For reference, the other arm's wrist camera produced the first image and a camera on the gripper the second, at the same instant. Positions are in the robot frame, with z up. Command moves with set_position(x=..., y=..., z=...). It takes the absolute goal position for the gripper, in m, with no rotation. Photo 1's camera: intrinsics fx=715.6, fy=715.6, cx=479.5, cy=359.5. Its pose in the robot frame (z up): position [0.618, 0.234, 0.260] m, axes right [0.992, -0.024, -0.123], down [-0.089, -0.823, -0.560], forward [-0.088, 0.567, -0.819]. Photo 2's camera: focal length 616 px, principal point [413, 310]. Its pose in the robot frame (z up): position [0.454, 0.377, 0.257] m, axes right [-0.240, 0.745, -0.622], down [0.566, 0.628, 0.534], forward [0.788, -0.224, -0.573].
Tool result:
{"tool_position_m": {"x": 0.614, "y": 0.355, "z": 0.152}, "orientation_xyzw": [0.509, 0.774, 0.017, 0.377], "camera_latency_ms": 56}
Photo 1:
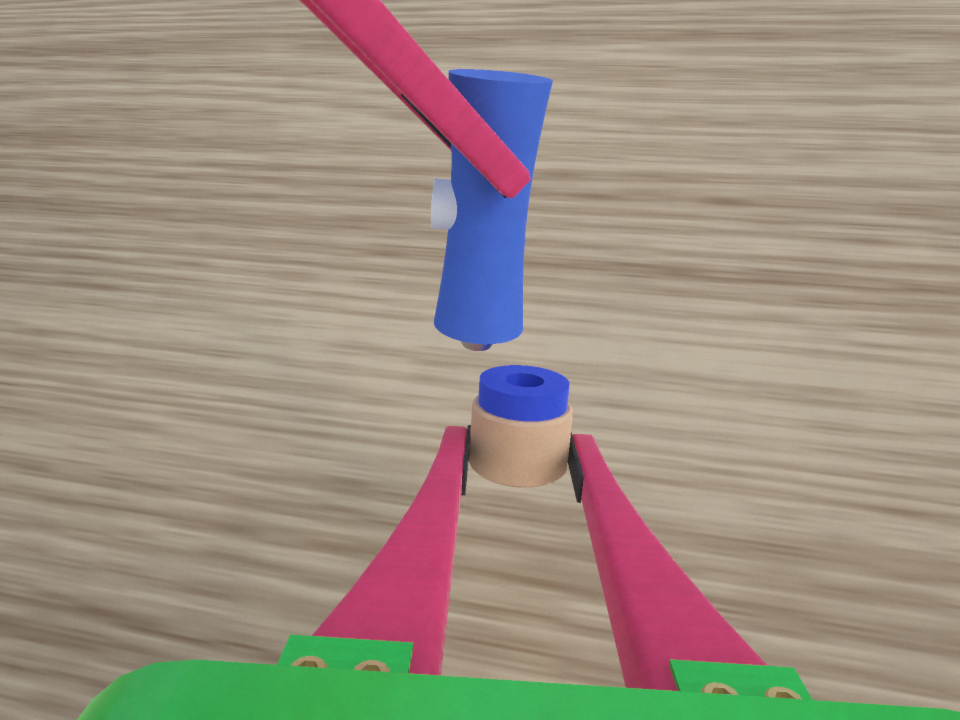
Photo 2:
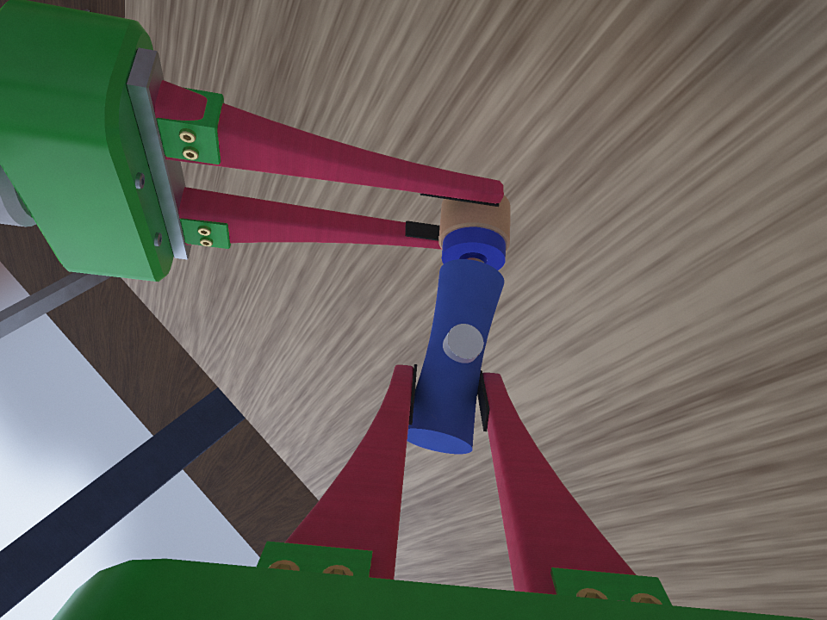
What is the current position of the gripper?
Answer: {"x": 0.614, "y": 0.355, "z": 0.152}
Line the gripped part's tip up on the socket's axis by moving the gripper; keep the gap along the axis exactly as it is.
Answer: set_position(x=0.626, y=0.356, z=0.148)
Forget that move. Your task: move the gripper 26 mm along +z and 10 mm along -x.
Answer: set_position(x=0.604, y=0.355, z=0.178)
